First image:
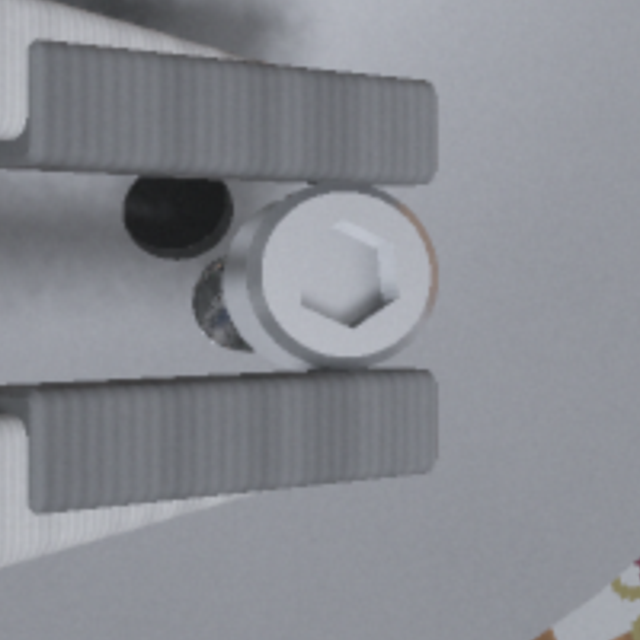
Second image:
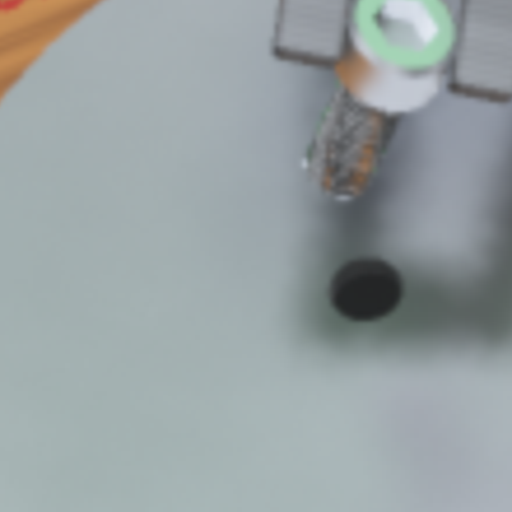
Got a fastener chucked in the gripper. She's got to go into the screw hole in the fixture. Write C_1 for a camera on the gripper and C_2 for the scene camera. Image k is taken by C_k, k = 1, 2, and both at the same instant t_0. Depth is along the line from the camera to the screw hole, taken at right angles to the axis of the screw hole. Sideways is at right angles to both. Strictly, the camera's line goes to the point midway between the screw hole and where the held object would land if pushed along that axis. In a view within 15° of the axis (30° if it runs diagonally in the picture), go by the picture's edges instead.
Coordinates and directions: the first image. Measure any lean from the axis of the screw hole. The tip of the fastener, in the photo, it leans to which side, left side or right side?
left
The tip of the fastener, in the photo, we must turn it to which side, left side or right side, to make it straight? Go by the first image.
right
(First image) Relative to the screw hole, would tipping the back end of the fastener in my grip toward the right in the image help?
No
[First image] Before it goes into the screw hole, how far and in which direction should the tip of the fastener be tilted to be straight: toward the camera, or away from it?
18° toward the camera
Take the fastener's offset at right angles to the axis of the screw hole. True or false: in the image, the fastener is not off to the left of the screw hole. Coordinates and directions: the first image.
True
